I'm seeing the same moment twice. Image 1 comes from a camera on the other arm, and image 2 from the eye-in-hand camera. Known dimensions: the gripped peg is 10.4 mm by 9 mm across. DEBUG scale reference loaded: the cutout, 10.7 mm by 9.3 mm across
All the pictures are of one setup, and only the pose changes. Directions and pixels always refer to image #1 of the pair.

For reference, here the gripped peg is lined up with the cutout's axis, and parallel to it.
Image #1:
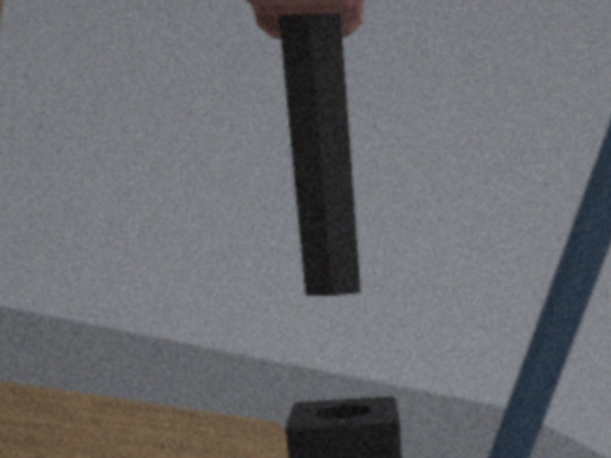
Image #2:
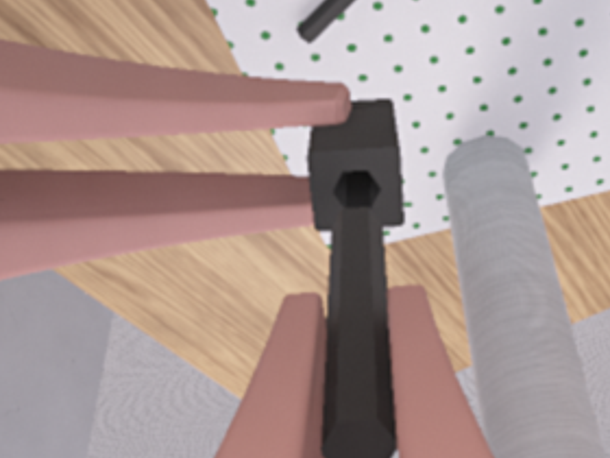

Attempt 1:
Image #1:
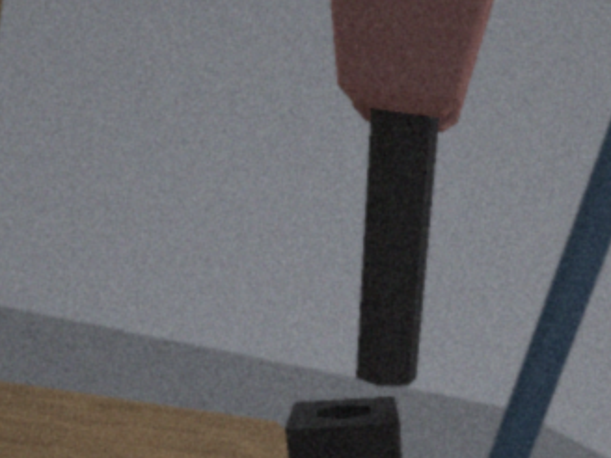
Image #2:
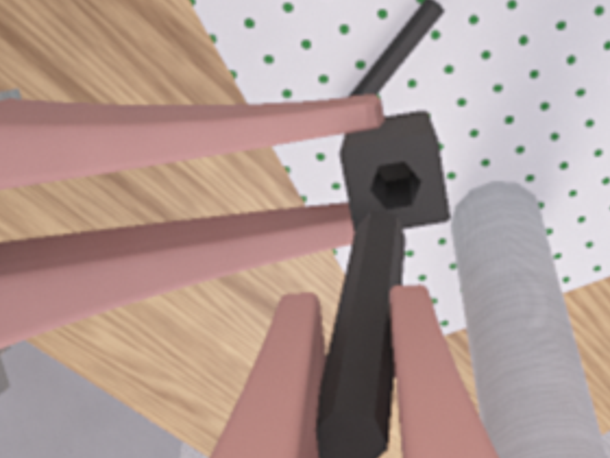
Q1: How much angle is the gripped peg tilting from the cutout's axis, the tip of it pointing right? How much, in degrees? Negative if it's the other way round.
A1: -7

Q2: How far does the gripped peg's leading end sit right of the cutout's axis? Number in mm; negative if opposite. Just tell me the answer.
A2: 7.7

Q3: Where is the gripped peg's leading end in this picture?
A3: (386, 378)

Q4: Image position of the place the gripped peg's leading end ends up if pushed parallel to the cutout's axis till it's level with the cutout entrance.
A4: (388, 414)

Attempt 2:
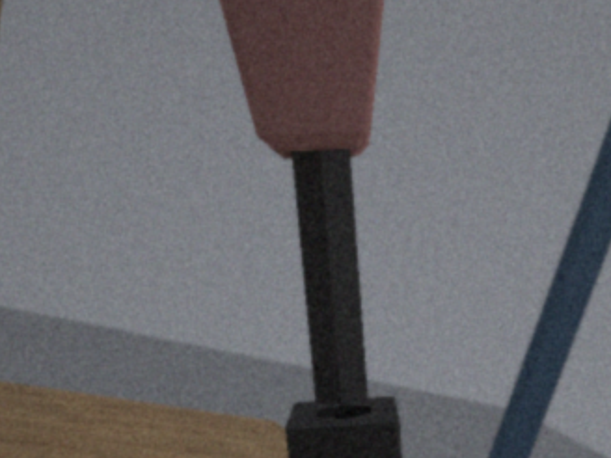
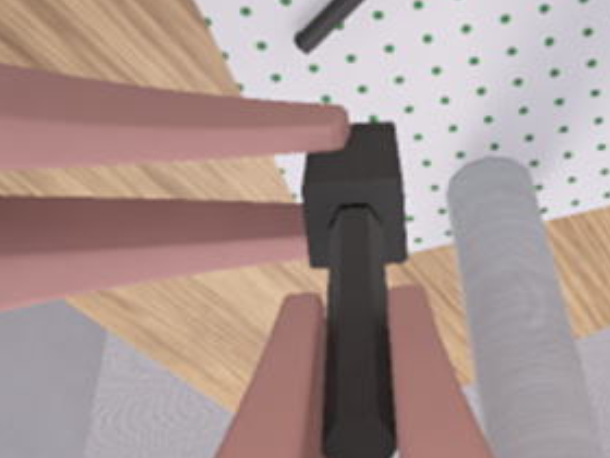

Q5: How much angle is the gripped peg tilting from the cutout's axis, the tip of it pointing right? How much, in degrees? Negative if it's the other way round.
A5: 0

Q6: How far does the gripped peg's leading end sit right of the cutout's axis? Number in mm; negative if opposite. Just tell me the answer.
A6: -0.1

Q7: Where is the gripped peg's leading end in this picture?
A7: (342, 398)

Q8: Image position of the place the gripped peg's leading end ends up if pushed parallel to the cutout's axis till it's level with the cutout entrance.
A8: (343, 411)

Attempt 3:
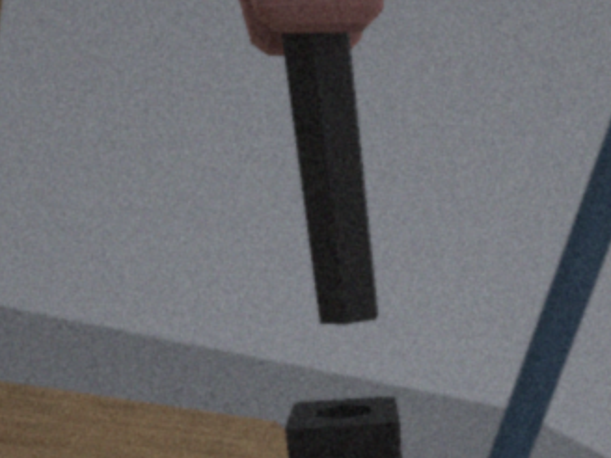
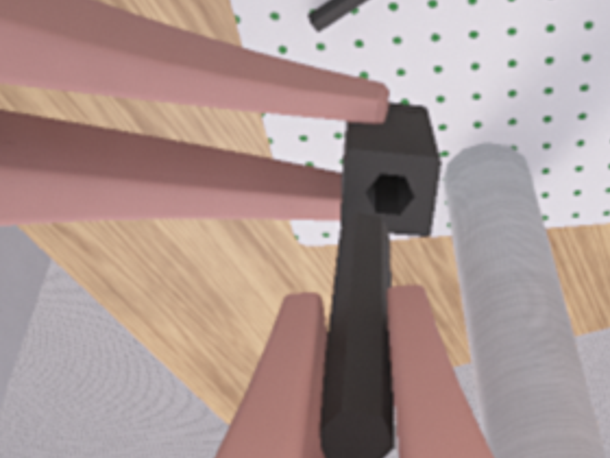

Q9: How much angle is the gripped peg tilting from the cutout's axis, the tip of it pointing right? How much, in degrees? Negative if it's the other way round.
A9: 2

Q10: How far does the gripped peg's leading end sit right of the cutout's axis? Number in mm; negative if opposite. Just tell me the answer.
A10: 2.3

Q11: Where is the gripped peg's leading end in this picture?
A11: (349, 319)

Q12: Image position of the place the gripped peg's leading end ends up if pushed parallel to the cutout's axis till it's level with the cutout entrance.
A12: (357, 418)

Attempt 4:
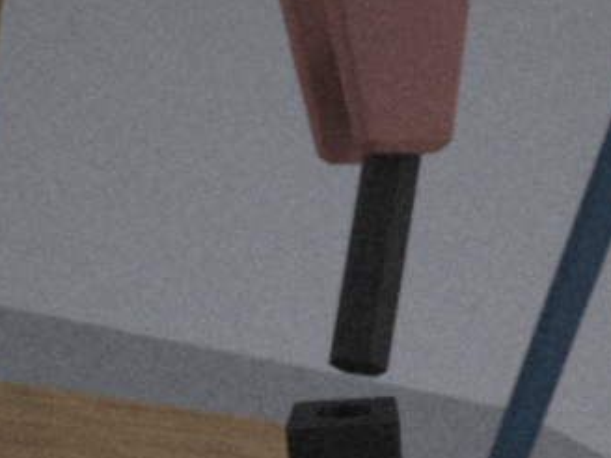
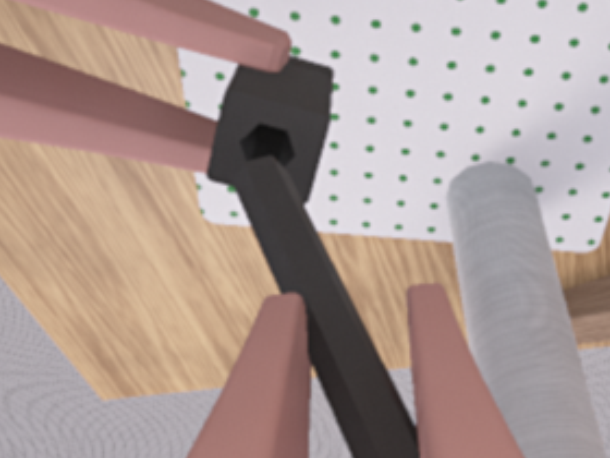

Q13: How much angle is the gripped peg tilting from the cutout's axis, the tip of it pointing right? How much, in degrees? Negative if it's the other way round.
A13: -13

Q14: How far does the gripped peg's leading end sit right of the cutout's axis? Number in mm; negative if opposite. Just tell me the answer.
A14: 3.0

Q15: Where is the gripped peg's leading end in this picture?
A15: (357, 368)

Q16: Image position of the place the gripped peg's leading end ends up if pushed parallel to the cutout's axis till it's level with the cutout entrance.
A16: (360, 410)
